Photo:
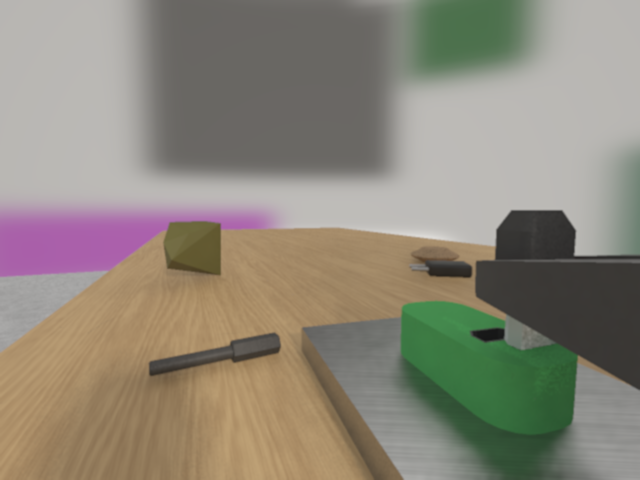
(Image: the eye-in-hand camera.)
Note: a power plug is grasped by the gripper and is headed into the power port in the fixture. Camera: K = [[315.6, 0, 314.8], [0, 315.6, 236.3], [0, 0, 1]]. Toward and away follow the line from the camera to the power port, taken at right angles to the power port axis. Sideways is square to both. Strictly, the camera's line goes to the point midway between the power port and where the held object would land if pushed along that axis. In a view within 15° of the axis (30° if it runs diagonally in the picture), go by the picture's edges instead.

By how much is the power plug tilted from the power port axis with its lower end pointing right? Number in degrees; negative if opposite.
0

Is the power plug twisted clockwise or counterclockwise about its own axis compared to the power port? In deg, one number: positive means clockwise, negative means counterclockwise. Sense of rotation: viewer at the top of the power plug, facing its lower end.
-2

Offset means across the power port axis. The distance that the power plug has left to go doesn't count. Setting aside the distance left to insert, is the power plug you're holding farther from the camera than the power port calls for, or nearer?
Nearer

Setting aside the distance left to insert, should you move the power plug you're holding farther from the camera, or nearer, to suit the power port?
Farther
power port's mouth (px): x=495, y=334
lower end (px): x=528, y=342
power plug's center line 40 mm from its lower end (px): x=536, y=213
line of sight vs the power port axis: 71°
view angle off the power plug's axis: 71°
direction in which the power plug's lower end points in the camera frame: [0.00, 1.00, 0.08]

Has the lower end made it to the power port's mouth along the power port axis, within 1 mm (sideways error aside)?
yes
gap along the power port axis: 0.2 mm
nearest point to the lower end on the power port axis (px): x=495, y=333
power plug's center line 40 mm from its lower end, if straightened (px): x=536, y=213
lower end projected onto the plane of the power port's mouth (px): x=528, y=342
